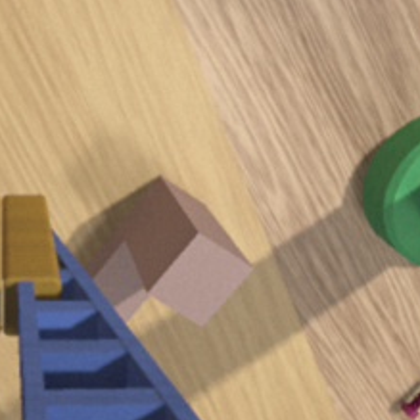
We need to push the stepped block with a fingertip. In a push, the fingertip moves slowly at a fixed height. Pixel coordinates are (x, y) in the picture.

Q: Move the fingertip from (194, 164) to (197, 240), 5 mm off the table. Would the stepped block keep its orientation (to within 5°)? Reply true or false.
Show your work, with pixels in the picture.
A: In the picture, it goes mostly down.
The center of mass is at (163, 252). Projected to the push's height, it's at (152, 232).
The push's line passes right of the center of mass.
Pushing down, right of the center of mass, turns it clockwise.
Answer: false
